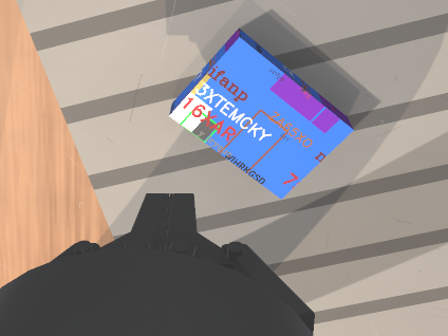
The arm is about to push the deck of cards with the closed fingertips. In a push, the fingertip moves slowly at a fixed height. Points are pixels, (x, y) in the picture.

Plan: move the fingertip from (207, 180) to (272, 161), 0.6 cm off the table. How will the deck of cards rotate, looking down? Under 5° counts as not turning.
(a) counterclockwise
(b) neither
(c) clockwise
a
